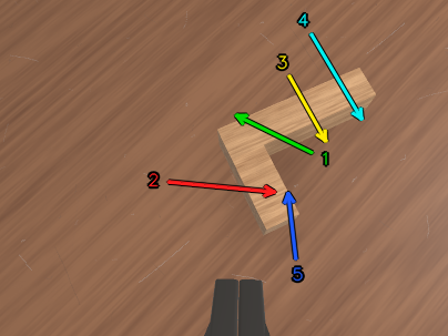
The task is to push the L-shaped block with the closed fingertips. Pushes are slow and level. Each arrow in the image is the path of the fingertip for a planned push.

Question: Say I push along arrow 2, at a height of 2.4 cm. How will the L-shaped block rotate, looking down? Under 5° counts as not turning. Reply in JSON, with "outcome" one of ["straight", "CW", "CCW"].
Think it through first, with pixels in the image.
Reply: The push goes from (169, 181) to (274, 191).
In the image, it goes mostly right.
The center of mass is at (284, 142). Projected to the push's height, it's at (286, 137).
The push's line passes below the center of mass.
Pushing right, below the center of mass, turns it counterclockwise.
Answer: {"outcome": "CCW"}
